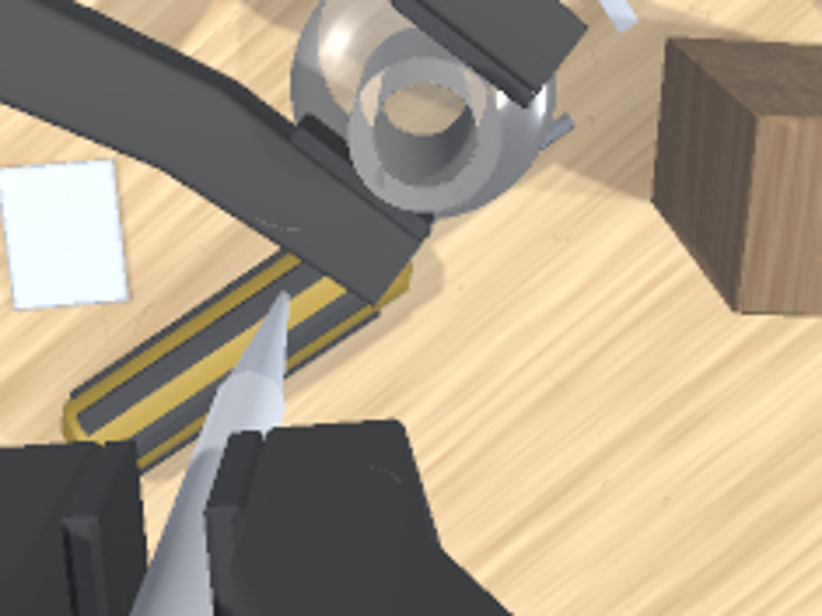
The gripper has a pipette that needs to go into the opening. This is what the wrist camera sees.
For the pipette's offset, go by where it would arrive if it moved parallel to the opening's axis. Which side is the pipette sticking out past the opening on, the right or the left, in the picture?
left
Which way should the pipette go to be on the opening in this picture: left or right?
right
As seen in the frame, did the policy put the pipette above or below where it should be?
Below
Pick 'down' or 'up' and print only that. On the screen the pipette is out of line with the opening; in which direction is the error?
down
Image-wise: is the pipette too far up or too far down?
Too far down
